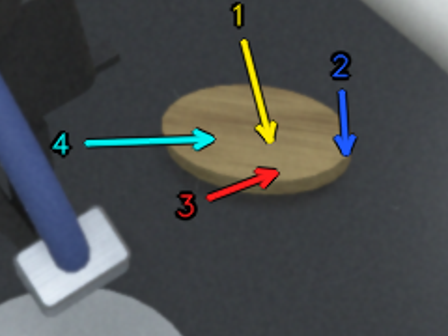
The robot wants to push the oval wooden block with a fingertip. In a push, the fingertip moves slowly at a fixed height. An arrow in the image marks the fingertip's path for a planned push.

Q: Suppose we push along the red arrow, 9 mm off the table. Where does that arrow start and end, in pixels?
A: From (209, 197) to (274, 172)

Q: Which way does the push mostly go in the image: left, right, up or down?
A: right

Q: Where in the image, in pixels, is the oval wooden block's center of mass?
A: (256, 138)

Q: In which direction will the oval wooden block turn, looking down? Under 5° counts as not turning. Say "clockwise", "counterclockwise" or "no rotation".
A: counterclockwise
